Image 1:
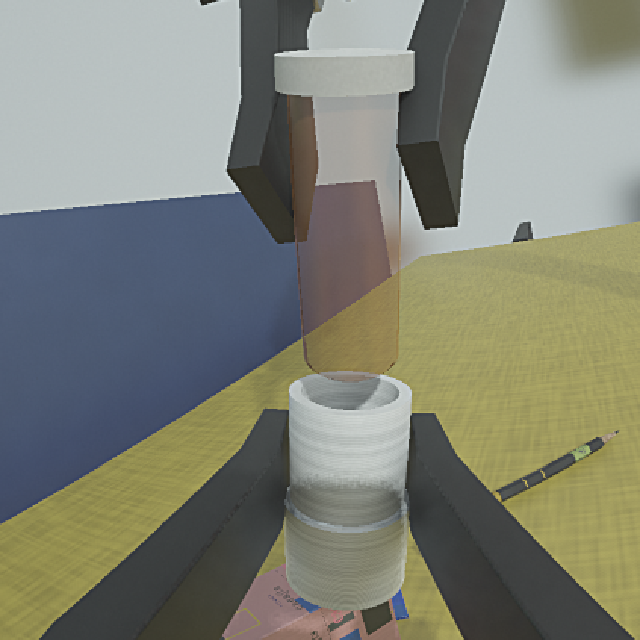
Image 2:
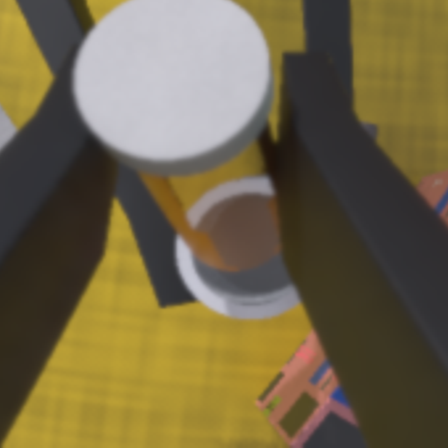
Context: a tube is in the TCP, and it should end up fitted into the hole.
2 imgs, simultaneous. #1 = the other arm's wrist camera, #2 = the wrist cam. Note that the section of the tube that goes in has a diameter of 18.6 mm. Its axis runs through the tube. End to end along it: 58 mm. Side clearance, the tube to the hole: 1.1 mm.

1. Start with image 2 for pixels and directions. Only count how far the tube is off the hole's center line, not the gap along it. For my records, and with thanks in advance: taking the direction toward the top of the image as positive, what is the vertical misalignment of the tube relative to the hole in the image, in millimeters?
+5 mm

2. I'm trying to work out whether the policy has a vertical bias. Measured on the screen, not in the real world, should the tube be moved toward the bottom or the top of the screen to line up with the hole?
Bottom

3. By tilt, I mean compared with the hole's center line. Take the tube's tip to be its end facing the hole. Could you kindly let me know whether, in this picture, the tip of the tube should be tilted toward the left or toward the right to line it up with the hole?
The tip should be tilted toward the left.

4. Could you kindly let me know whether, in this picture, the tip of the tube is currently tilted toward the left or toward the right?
The tip is tilted toward the right.

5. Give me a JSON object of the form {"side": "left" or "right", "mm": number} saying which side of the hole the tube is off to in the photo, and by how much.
{"side": "left", "mm": 1}

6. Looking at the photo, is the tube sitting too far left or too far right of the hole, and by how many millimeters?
Too far left, 1 mm

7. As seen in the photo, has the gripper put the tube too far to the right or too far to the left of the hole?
It has put it too far to the left.

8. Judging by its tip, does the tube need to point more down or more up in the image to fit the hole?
up
